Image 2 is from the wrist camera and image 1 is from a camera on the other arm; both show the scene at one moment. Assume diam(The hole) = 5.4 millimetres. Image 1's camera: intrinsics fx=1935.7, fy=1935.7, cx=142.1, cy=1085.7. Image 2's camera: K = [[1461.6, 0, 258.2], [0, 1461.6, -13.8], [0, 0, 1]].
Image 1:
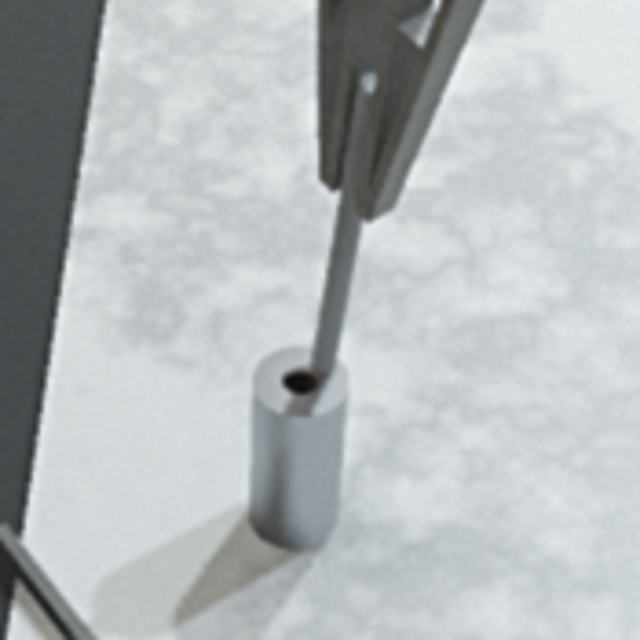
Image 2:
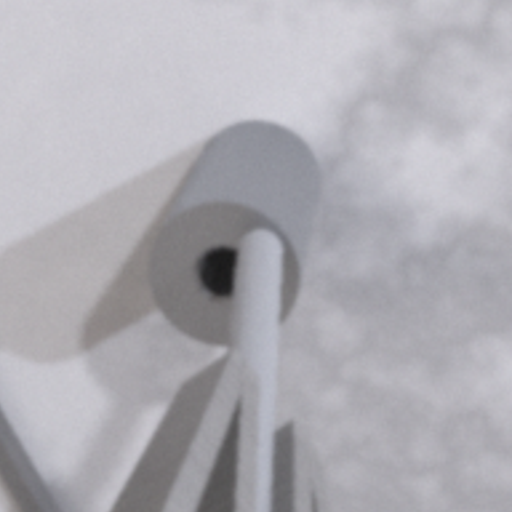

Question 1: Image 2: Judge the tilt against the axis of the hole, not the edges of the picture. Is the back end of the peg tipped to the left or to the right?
right
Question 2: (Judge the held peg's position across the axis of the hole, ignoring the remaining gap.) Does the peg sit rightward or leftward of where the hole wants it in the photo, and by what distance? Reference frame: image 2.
Rightward, 2.7 mm
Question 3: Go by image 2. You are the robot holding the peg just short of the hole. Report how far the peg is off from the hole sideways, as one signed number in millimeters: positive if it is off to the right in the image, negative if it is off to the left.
+2.7 mm
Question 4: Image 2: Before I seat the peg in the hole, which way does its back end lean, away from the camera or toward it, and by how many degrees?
Away from the camera, by 2 degrees.
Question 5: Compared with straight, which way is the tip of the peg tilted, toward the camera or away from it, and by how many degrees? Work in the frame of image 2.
Toward the camera, 2°
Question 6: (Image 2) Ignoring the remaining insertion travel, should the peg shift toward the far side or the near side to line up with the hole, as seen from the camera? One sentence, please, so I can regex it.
It should shift toward the far side.
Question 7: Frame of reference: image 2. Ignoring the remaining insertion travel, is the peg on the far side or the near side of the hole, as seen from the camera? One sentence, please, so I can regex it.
It is on the near side.
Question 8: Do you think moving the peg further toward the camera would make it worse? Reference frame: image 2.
Yes
